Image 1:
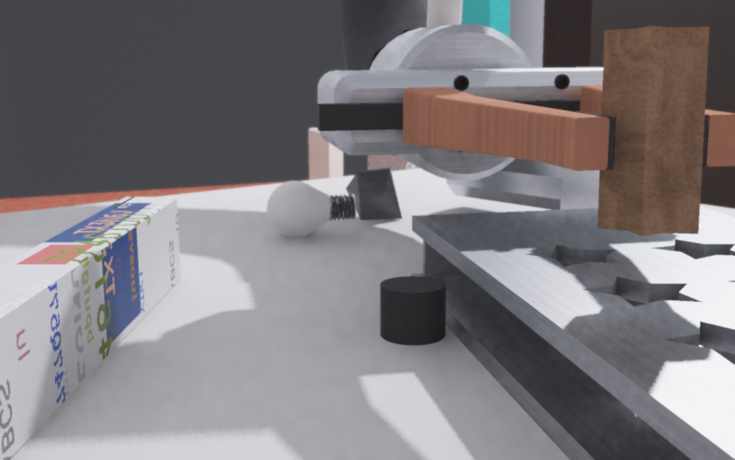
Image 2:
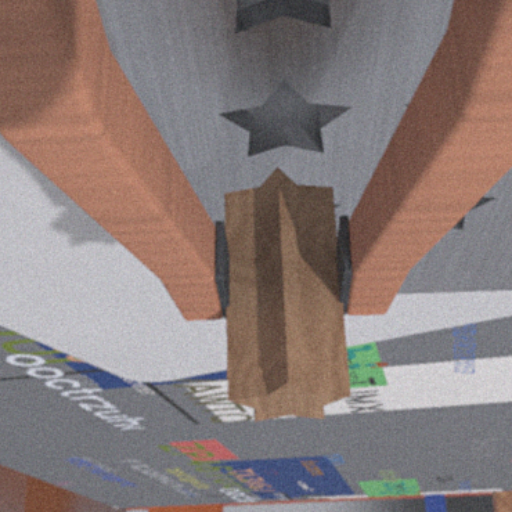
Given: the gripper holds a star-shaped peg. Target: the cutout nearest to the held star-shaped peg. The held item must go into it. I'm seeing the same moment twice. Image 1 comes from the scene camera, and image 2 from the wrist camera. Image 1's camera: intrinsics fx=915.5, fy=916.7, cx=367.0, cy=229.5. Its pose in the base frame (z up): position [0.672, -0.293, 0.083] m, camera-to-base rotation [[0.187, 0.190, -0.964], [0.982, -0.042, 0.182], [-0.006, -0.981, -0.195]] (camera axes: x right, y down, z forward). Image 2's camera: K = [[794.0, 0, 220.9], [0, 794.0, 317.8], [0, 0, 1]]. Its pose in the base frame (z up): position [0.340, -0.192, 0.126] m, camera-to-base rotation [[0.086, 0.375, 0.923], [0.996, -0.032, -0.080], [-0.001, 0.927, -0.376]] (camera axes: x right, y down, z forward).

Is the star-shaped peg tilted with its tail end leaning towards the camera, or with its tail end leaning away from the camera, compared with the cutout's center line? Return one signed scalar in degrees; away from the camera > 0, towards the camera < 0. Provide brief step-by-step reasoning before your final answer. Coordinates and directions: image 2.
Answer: Tip at (278,199)
30 mm back along its center line: (285,332)
If it were straight, that would be at (282,335)
The difference has a component of 3.0 px towards the camera
At about 1.86 px/mm, that's 3.0 / 1.86 = 1.6 mm
Its tail end leans asin(1.6 / 30) = 3° that way, so its tip points away from the camera
So: -3
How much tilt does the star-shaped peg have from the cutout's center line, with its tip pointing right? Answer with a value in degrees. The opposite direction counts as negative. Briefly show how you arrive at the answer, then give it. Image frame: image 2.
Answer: Tip at (278,199)
30 mm back along its center line: (285,332)
If it were straight, that would be at (282,335)
The difference has a component of 2.6 px right
At about 5.24 px/mm, that's 2.6 / 5.24 = 0.5 mm
Its tail end leans asin(0.5 / 30) = 1° that way, so its tip points left
So: -1
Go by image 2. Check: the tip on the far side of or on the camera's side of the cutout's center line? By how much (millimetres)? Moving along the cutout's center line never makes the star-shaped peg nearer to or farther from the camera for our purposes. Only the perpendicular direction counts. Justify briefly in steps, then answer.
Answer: Image 2: tip at (278,199), cutout at (285,123)
Image 1: tip at (649,229), cutout at (644,291)
Let g be the gap along the axis, d the offset away from image 2's camera, and s the offset to the right in image 2
s ≈ -1.8 mm
In image 2 it looks 15.2 mm out along the axis: 0.81 g + 0.58 d = 15.2
In image 1 it looks 14.1 mm out along the axis: 0.97 g - 0.22 d + 0.12 s = 14.1
Solving: g = 15.7 mm, d = 4.2 mm
So: 4.2 mm to the far side
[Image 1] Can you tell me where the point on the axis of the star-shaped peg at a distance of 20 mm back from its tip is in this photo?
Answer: (653,140)
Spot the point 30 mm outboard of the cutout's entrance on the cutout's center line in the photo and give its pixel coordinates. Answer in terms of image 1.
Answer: (651,164)
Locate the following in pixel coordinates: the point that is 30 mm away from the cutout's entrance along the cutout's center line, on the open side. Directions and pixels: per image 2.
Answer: (289,252)
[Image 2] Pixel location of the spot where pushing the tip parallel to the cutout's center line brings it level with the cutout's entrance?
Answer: (276,135)
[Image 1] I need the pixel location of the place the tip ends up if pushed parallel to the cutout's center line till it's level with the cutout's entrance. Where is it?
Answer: (645,296)
